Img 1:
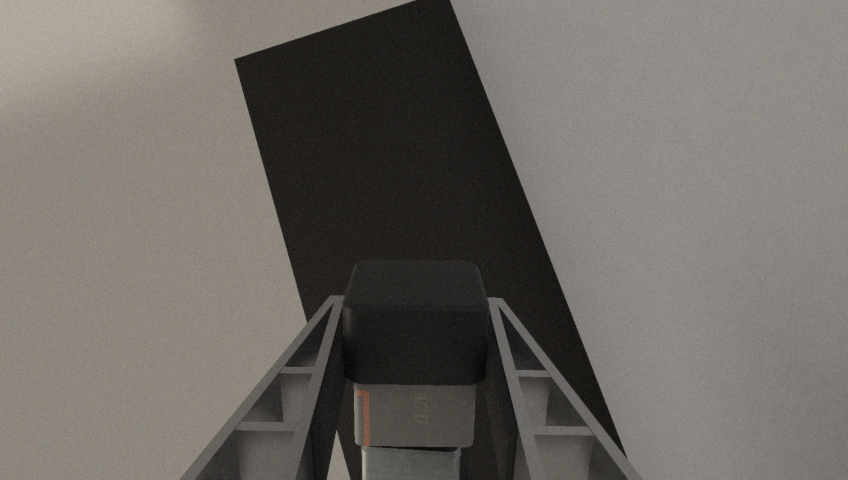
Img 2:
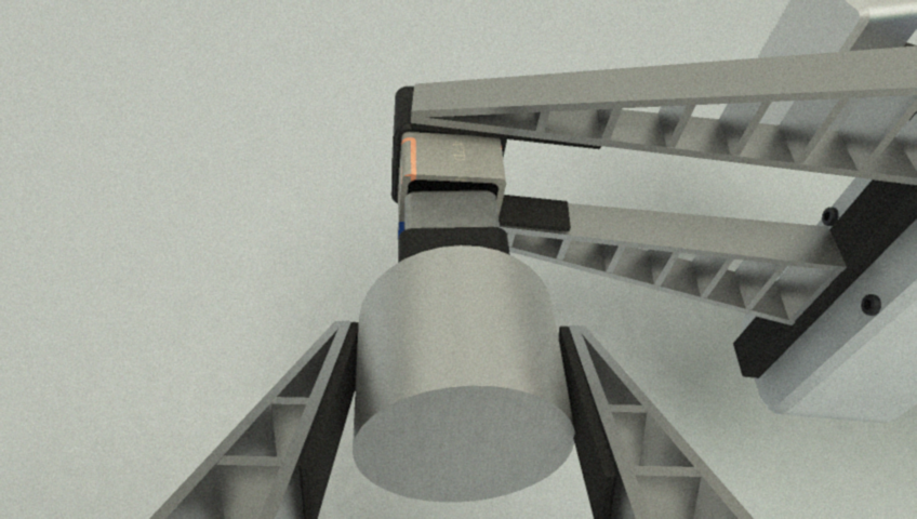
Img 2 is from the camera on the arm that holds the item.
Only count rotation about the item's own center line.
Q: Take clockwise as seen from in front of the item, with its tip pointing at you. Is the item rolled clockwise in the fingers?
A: no
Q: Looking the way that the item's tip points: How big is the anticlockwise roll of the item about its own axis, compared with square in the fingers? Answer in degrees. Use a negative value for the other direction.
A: -2
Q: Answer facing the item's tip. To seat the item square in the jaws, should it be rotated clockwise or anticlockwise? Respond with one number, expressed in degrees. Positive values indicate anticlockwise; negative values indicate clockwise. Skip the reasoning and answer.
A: -2
